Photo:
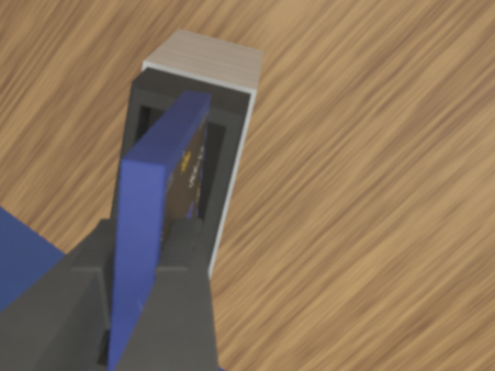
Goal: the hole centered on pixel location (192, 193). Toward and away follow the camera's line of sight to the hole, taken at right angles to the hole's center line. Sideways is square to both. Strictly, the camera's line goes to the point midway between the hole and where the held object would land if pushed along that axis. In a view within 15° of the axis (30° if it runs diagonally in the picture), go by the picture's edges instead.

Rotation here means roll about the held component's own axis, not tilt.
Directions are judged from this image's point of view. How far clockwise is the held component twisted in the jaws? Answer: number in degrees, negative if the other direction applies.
9
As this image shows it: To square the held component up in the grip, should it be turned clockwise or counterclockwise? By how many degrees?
Counterclockwise, 9 deg
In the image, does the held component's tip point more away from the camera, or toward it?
Away
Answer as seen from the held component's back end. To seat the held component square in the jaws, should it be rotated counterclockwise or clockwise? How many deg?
Counterclockwise, 9 deg
